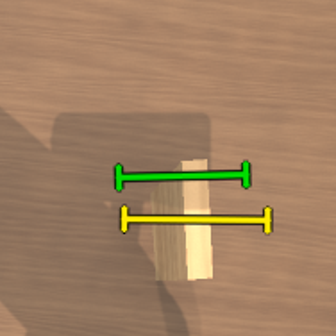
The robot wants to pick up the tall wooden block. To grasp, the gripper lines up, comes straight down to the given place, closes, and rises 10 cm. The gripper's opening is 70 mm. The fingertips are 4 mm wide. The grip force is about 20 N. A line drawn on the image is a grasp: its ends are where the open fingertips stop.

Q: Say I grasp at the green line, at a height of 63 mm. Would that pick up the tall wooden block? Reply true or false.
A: true
